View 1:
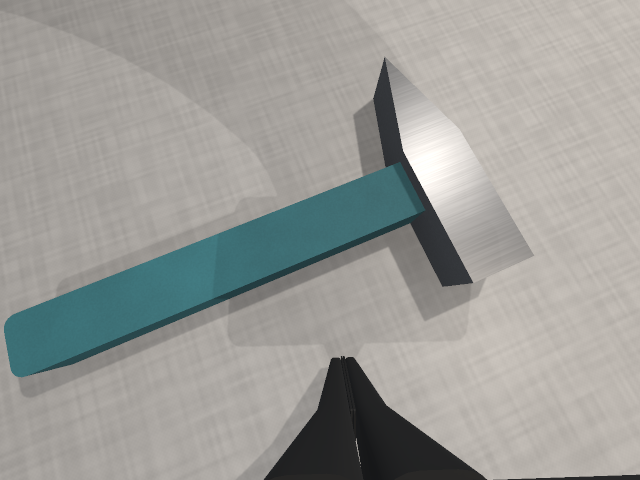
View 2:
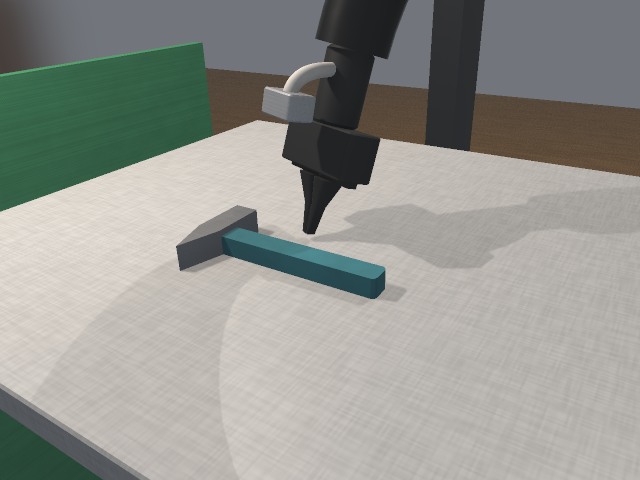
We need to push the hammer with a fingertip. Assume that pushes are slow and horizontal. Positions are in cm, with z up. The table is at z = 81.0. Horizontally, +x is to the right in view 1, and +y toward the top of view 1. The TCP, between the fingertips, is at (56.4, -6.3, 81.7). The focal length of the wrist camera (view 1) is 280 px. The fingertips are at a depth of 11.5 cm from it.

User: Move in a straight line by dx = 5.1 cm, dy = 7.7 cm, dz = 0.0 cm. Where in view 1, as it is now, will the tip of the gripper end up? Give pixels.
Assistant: (446, 192)

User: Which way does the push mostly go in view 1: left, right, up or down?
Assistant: up

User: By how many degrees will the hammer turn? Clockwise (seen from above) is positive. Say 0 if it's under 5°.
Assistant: -23

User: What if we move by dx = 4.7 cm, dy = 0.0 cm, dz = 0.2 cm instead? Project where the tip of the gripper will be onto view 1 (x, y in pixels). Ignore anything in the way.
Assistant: (458, 368)
